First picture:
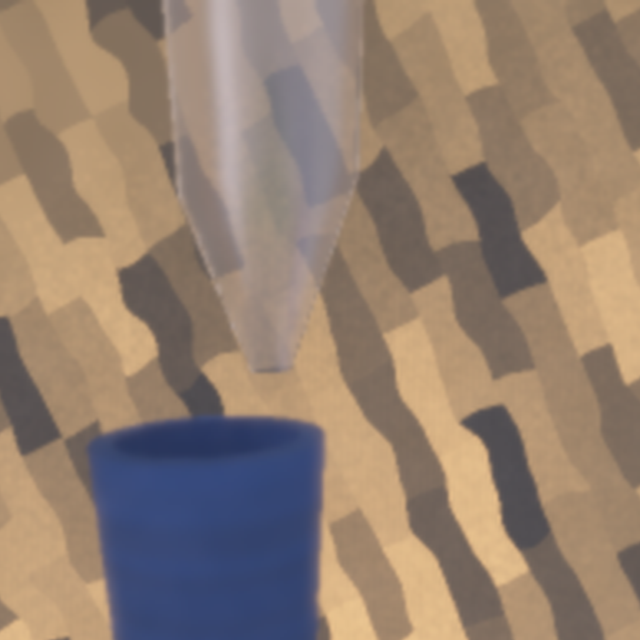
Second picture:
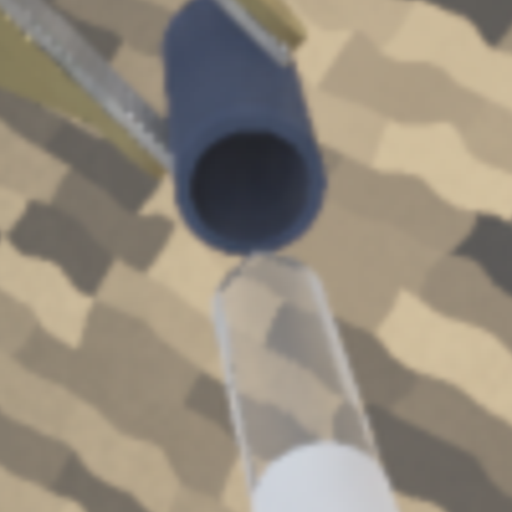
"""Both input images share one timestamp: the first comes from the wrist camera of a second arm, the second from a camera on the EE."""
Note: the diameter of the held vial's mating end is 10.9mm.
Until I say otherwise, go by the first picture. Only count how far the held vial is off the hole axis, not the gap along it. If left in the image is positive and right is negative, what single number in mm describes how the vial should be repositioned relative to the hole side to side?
+4.4 mm
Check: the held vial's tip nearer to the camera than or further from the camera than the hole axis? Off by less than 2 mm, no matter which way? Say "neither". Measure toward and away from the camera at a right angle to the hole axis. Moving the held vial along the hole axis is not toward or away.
Further
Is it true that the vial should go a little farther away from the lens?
No
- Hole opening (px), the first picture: (206, 437)
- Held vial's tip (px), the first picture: (271, 370)
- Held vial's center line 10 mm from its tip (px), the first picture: (267, 183)
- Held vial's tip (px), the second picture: (257, 265)
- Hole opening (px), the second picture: (250, 187)
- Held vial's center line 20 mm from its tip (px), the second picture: (281, 354)
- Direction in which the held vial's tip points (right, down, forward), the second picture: [-0.04, -0.47, 0.88]
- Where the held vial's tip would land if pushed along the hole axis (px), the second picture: (255, 253)
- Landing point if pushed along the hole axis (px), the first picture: (271, 417)
